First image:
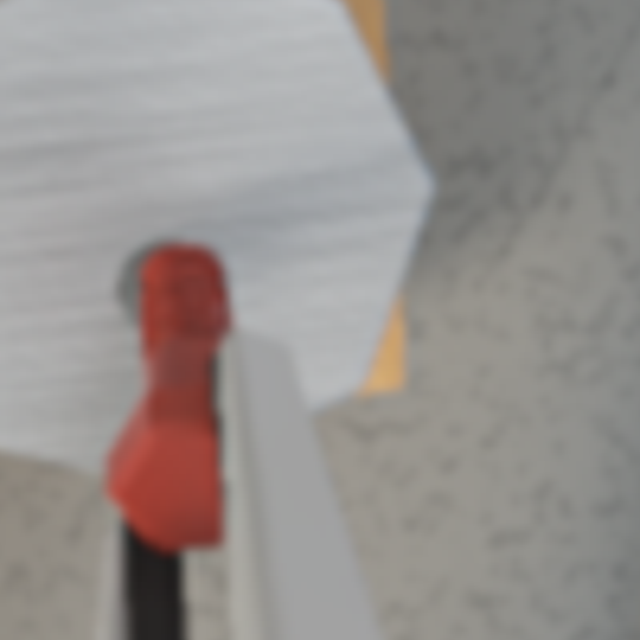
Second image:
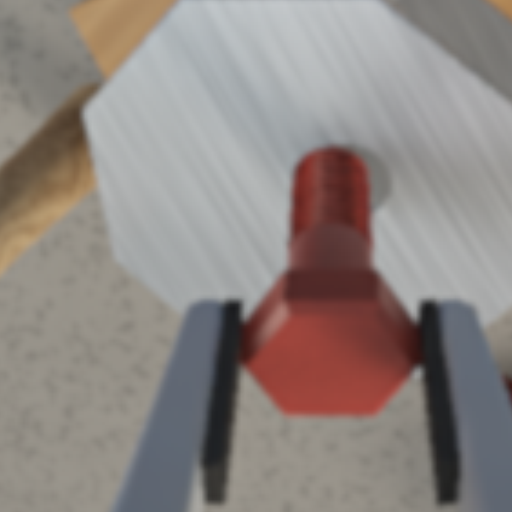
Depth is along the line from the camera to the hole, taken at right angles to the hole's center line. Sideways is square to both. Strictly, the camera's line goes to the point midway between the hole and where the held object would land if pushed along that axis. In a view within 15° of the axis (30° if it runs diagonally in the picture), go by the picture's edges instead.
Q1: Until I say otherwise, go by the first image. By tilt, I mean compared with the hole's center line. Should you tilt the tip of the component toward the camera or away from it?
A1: away

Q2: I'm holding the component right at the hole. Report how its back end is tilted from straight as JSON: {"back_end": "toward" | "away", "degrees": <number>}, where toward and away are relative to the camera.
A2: {"back_end": "away", "degrees": 10}

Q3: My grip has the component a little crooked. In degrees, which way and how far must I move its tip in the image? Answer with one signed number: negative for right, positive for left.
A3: 11°

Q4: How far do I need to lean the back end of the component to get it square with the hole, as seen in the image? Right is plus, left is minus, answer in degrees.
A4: 11°

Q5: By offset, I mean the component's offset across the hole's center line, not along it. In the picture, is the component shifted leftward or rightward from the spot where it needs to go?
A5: It's shifted rightward.

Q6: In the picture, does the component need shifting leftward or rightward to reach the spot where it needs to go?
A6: It needs shifting leftward.
